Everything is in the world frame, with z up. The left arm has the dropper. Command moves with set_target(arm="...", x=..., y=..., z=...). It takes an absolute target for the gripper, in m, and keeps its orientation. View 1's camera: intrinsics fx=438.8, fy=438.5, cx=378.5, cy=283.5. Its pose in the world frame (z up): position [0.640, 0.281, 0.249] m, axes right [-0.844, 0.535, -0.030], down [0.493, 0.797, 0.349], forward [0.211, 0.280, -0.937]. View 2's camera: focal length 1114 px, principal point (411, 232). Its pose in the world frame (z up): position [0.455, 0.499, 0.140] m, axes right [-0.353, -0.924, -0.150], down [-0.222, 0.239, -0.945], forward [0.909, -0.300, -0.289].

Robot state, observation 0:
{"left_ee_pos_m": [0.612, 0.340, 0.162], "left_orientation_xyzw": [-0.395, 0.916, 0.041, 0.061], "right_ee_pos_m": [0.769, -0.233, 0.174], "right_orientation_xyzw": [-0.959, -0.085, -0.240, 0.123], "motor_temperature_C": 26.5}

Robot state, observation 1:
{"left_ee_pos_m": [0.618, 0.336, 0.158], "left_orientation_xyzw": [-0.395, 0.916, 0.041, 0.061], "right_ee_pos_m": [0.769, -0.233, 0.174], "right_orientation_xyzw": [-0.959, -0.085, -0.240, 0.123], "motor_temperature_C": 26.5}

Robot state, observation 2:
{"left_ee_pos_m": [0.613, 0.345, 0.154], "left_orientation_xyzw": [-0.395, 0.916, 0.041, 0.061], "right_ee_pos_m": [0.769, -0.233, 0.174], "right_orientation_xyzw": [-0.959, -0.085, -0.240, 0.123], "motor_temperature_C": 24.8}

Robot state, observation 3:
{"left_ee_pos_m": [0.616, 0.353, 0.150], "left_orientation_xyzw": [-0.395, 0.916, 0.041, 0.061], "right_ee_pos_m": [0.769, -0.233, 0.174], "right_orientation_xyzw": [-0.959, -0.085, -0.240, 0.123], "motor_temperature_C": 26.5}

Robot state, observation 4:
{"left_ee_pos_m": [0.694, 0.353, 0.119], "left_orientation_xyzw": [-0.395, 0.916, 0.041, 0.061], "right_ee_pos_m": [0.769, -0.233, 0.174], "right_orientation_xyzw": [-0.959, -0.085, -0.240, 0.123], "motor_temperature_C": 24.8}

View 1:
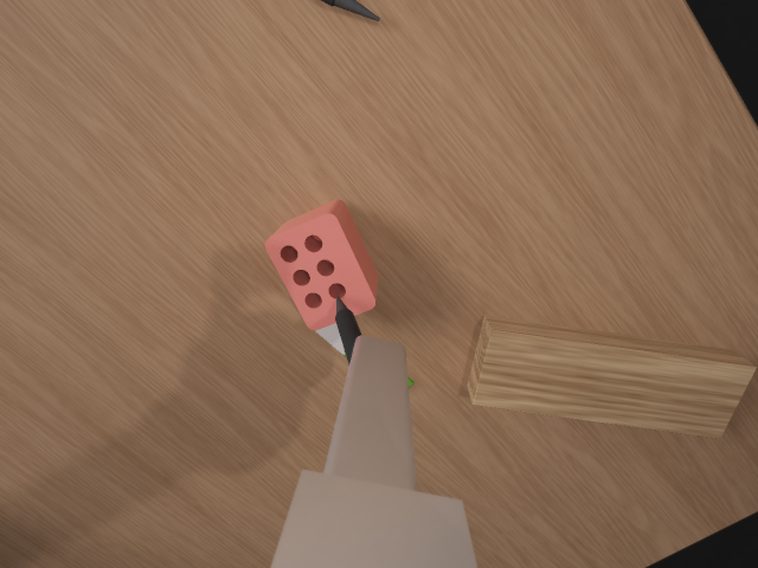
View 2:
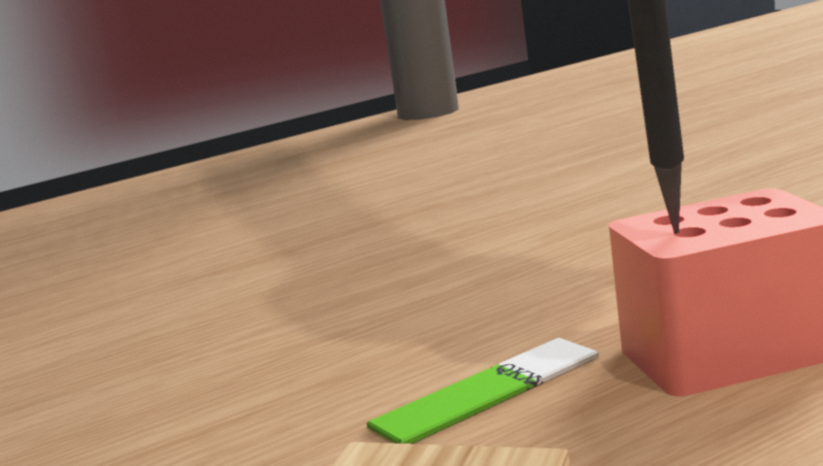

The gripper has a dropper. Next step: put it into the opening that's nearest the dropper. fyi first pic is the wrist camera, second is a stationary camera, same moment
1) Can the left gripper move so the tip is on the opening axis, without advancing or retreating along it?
set_target(arm="left", x=0.692, y=0.350, z=0.119)
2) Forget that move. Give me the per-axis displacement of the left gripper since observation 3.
[0.078, 0.000, -0.031]
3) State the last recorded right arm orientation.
[-0.959, -0.085, -0.240, 0.123]
